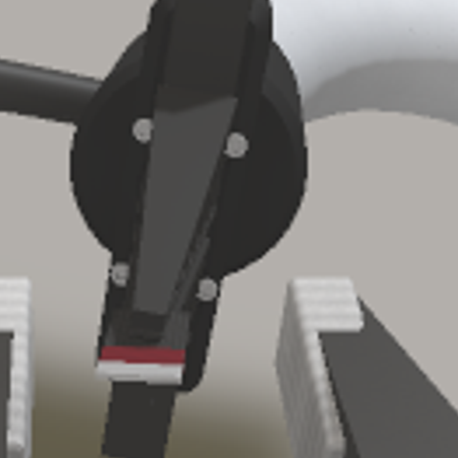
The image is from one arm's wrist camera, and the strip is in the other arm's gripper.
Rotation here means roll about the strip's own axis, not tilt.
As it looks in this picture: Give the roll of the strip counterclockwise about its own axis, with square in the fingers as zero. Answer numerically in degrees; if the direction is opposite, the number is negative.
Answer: +8.4

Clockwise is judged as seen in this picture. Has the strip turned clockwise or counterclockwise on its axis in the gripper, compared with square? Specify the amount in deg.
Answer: 8.4° counterclockwise
